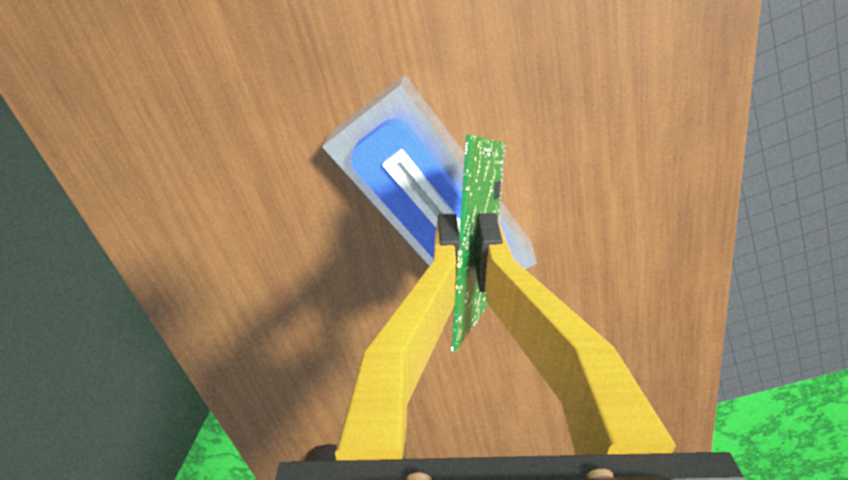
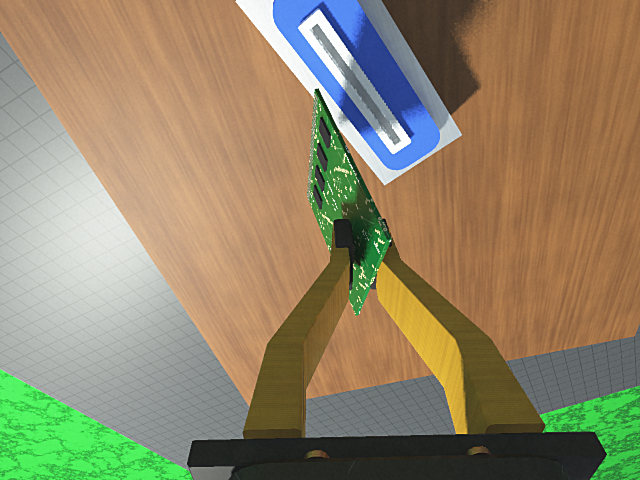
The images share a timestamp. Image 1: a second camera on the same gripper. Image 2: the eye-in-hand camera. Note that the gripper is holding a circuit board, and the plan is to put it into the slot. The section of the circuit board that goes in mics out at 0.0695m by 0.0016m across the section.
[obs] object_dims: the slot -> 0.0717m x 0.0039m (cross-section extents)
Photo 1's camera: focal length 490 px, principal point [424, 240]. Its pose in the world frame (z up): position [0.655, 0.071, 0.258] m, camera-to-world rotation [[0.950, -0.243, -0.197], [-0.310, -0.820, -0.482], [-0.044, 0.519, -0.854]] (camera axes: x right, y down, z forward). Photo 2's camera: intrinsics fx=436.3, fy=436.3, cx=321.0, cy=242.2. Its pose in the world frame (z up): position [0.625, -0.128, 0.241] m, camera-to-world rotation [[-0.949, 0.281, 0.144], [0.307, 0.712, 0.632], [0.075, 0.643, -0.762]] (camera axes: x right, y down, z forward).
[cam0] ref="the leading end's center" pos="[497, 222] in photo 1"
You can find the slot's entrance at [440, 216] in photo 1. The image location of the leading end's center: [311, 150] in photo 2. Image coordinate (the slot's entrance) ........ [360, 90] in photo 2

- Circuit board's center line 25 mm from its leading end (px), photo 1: [486, 230]
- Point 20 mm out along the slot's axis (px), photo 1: [440, 236]
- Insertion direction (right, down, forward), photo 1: [0.04, -0.52, 0.85]
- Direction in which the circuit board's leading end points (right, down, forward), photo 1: [0.31, -0.15, 0.94]
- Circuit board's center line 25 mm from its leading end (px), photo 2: [331, 195]
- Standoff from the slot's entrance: 31 mm
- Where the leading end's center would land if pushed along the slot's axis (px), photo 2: [308, 120]
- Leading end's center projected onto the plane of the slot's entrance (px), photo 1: [491, 192]

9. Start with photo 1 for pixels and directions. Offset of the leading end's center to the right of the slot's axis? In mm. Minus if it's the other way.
26

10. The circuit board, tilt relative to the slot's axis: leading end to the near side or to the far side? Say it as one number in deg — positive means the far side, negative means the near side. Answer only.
23

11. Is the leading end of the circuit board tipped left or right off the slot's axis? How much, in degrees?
14 degrees right

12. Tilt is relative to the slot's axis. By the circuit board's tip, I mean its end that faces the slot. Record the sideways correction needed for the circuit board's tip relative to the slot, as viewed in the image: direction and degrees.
Left, 14°

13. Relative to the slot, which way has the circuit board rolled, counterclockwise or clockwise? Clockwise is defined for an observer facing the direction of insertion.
Clockwise

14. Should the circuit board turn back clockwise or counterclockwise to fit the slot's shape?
counterclockwise

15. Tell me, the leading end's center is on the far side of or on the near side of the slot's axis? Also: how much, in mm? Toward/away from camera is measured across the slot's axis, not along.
12 mm to the near side

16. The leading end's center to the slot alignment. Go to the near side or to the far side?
Far side

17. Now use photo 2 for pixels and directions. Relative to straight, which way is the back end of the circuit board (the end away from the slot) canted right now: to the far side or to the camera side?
Far side

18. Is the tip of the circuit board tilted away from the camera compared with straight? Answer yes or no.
no

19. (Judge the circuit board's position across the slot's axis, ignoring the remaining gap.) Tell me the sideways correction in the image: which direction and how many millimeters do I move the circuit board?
Right, 28 mm

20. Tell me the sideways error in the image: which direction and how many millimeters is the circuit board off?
Left, 28 mm
